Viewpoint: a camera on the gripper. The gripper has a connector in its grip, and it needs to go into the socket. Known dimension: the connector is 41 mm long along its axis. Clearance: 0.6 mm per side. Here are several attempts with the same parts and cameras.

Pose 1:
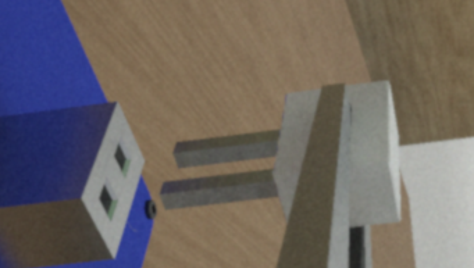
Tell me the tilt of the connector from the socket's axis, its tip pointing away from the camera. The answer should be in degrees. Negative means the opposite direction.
0

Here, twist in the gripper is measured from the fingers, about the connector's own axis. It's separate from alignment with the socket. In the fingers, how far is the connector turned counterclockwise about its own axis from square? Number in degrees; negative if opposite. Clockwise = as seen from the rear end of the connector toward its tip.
0

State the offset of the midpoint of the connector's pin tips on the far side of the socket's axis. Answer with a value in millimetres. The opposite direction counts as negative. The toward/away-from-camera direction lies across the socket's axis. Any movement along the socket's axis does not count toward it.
-6.1

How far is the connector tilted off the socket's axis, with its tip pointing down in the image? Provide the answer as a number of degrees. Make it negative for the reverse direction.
0
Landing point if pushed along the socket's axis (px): (103, 183)

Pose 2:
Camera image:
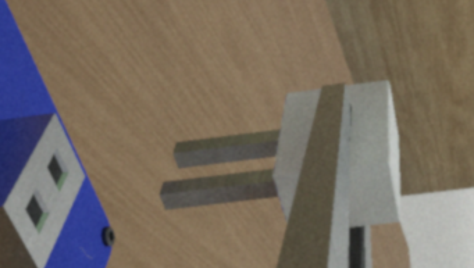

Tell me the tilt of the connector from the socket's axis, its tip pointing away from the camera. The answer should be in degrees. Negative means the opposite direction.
0

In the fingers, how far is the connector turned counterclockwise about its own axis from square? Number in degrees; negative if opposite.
0

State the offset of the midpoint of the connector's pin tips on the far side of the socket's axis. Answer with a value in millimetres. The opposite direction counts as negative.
0.0

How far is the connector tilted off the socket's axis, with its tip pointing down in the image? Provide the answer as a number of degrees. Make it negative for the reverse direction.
0
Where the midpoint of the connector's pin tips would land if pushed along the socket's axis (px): (48, 189)

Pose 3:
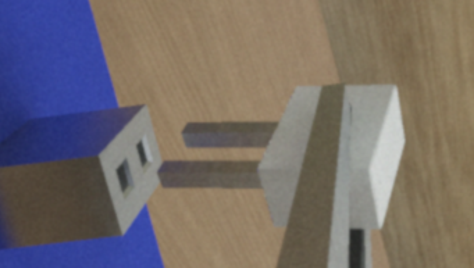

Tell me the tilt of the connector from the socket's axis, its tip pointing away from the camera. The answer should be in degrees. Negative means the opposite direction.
8

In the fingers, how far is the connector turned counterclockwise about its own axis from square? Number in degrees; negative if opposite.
0

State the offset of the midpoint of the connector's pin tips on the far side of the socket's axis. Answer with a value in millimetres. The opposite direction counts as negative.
-2.4

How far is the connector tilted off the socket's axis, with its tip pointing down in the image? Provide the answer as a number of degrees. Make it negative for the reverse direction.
-6
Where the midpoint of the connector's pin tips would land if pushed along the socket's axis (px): (129, 159)

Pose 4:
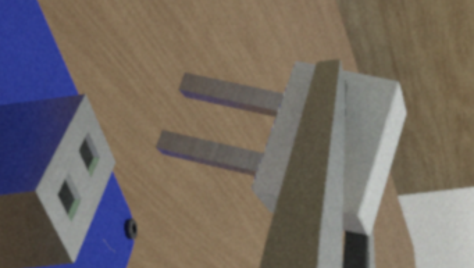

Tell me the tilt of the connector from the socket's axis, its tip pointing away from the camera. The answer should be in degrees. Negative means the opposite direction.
9

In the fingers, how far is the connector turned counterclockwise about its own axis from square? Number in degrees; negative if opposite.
30

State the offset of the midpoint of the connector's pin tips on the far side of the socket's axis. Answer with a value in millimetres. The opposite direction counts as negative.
12.7

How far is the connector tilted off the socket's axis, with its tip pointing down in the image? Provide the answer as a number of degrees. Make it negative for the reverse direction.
-19
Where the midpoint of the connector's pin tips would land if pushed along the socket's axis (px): (102, 122)

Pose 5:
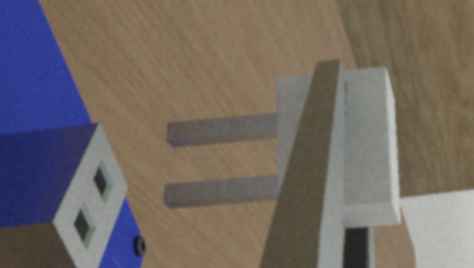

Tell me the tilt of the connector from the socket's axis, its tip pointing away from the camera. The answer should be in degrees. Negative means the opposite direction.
0

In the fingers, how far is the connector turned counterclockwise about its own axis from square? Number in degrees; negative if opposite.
32

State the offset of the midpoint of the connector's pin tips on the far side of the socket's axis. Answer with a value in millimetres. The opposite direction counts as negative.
5.1

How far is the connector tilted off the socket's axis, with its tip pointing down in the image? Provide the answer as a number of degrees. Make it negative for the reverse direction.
-2
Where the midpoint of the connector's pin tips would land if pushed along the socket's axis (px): (102, 173)

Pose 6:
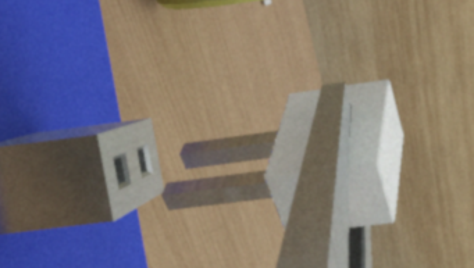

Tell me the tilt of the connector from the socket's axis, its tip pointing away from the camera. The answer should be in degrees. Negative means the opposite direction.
6

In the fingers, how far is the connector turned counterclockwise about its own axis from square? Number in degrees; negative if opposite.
0

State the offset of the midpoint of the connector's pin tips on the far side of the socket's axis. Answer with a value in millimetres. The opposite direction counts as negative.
-4.9

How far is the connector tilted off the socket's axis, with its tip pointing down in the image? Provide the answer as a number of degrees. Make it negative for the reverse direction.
1
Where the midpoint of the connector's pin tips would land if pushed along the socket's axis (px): (125, 181)

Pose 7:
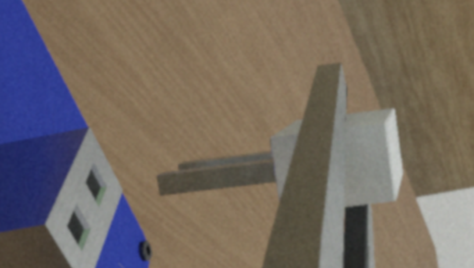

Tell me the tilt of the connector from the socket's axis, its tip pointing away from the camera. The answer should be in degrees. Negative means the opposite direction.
-1

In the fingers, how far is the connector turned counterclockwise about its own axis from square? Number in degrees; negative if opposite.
-28

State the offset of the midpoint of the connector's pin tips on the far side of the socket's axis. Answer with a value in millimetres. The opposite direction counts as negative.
3.2

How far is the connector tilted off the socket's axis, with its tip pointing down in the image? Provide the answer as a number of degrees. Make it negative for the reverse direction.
-3
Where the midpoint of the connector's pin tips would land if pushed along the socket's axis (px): (93, 192)

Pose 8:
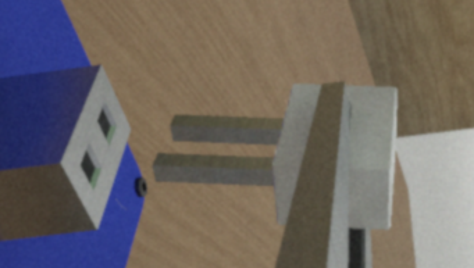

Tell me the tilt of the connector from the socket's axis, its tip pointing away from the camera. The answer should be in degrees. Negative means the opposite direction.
-2

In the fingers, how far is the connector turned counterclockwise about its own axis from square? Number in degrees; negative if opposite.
0

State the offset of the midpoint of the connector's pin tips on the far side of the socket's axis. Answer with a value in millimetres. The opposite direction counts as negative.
1.0

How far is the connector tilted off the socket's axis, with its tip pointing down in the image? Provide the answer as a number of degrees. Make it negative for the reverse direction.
-9
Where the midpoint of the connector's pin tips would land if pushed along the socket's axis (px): (103, 154)
